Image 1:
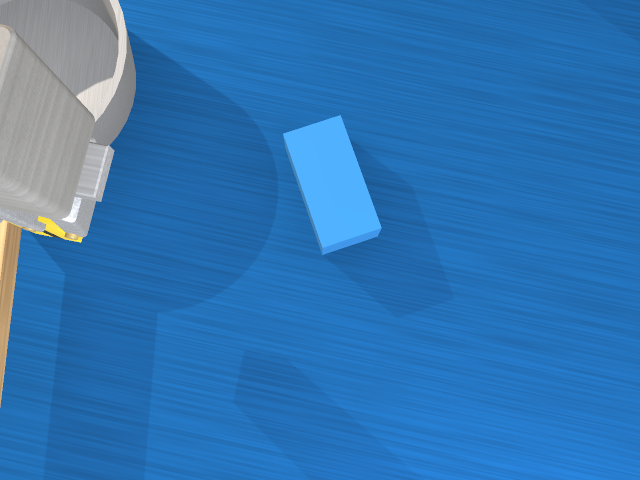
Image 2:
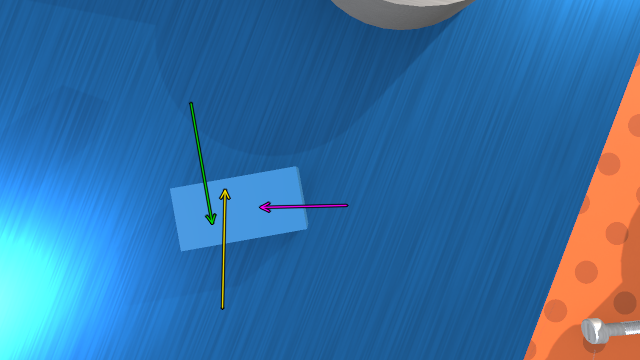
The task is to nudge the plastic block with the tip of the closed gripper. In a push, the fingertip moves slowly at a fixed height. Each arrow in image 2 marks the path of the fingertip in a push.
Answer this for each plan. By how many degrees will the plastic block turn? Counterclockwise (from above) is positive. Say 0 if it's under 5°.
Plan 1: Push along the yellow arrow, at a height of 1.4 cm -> -30
